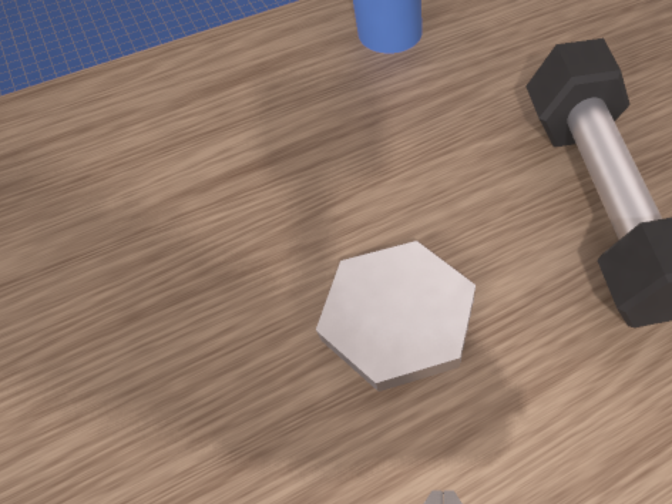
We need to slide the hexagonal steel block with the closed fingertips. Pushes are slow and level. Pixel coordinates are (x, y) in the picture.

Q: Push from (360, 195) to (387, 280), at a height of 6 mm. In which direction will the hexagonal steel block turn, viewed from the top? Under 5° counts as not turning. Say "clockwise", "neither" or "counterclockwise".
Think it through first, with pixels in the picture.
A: In the picture, it goes mostly down.
The center of mass is at (398, 312).
The push's line passes through the center of mass.
Pushing down, through the center of mass, slides it with almost no turn.
Answer: neither
